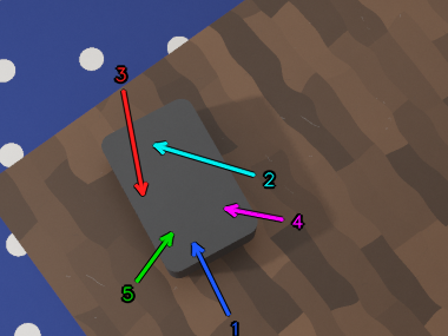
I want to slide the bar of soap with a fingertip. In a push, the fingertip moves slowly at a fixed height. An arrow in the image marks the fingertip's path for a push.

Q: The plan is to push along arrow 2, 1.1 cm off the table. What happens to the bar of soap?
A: It slides, and turns counterclockwise by about 30° (seen from above).
